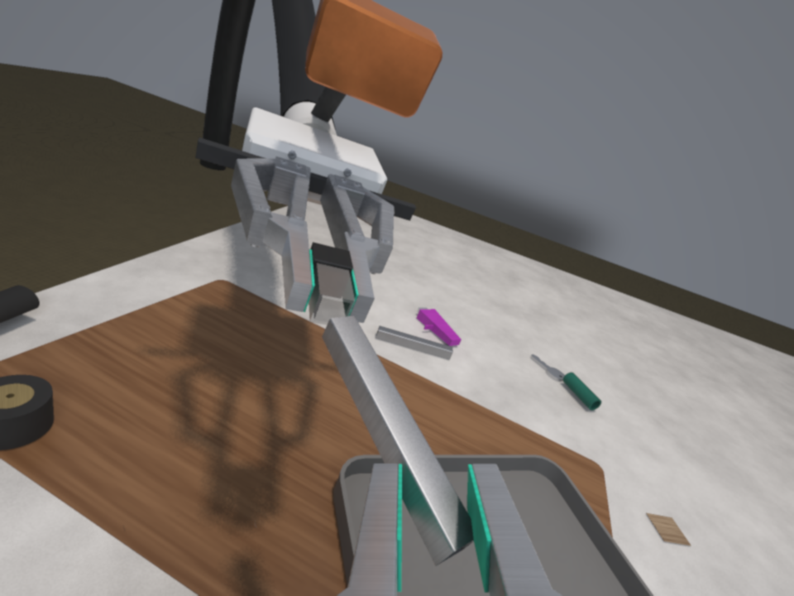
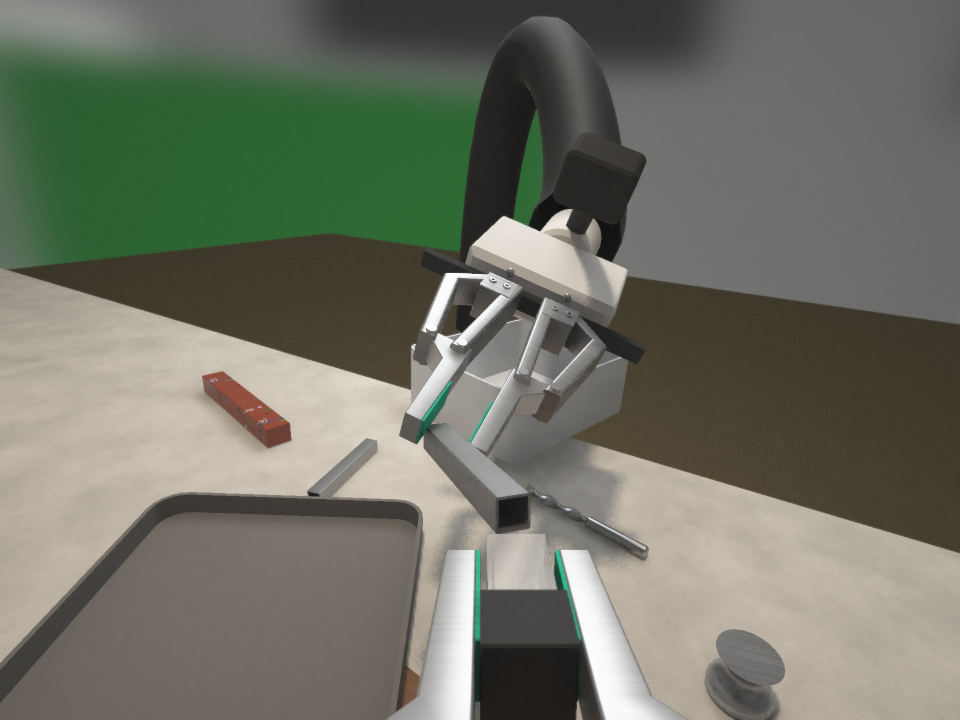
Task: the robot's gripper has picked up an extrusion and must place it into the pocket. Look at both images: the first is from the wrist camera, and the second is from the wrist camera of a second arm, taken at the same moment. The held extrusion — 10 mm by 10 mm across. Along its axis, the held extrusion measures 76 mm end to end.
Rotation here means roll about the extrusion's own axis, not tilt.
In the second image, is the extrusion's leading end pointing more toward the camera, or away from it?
Toward
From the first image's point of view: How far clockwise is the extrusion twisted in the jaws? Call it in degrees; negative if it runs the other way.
27
